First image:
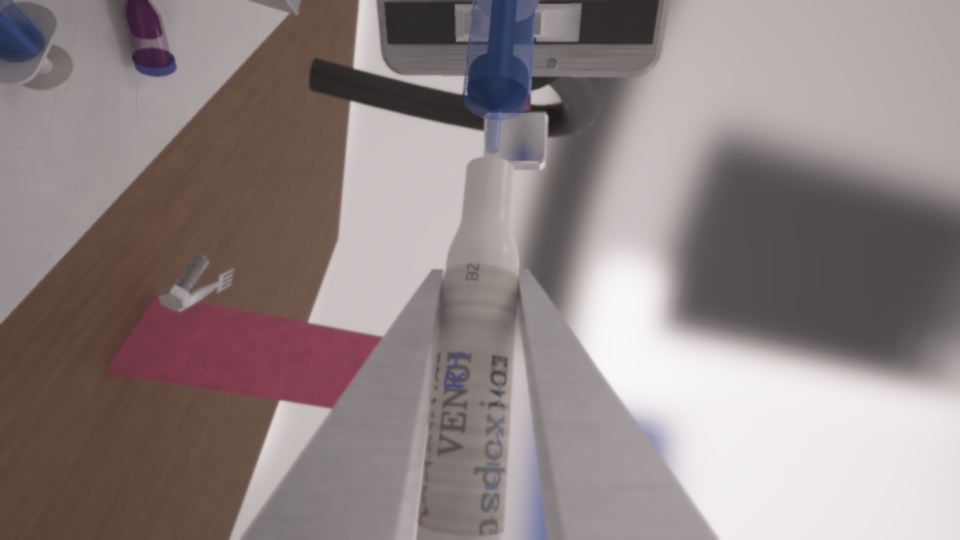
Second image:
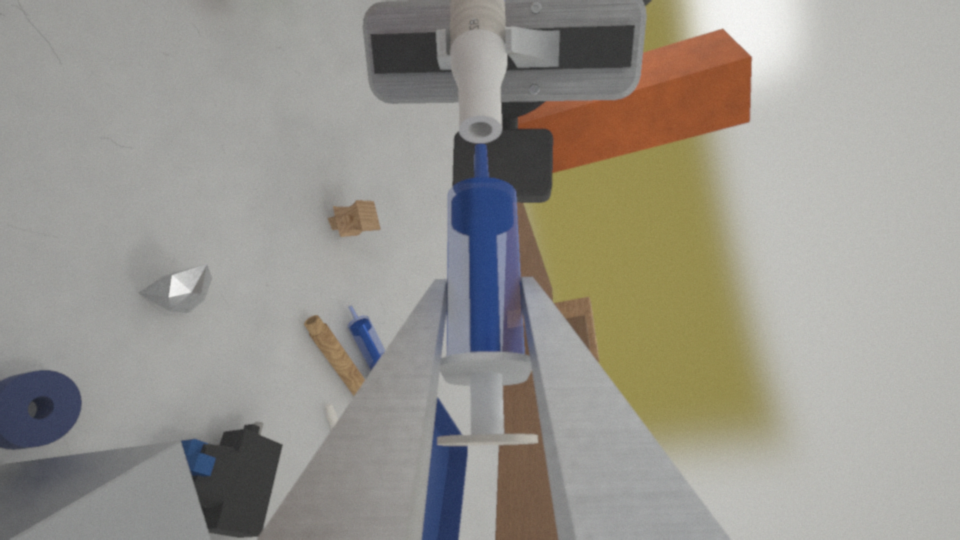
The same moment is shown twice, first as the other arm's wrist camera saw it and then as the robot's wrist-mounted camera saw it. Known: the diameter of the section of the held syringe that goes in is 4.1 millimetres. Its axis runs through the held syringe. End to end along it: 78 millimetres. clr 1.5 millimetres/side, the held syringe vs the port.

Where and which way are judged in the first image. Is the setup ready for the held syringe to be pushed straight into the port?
Yes. It's lined up and straight, so slide it straight in.
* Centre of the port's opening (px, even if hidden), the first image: (490, 169)
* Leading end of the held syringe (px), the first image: (492, 149)
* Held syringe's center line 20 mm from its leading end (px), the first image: (497, 86)
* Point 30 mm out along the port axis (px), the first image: (498, 74)
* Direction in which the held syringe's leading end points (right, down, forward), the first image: [-0.08, 0.94, -0.32]
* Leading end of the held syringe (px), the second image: (480, 146)
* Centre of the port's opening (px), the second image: (480, 129)
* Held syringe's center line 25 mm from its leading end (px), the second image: (482, 226)
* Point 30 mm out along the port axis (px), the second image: (482, 224)
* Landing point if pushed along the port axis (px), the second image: (480, 129)
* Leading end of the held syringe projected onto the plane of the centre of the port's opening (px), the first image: (490, 169)
